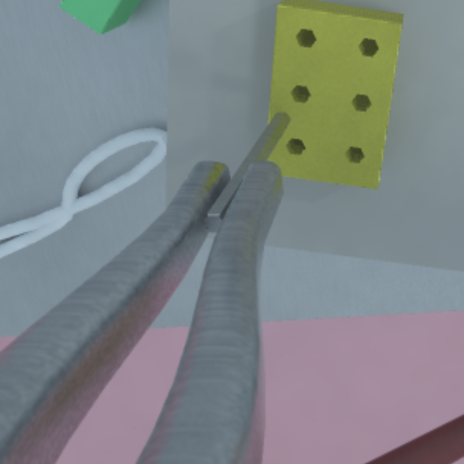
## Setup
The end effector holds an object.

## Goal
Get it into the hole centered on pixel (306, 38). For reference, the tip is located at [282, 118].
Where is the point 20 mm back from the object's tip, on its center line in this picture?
[258, 155]
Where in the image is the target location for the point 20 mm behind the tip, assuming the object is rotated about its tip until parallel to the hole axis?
[262, 151]
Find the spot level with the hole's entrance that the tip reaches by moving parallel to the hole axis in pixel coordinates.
[285, 114]
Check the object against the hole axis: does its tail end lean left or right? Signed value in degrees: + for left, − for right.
3
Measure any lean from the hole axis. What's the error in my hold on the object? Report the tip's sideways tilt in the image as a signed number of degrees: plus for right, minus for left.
3°
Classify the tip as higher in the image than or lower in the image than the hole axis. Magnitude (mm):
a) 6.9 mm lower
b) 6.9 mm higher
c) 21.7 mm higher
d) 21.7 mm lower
d
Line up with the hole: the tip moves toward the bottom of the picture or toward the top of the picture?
Up
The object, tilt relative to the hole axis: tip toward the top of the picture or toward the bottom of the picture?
Up
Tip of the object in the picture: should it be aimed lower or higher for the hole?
lower
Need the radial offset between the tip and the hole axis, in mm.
22.8
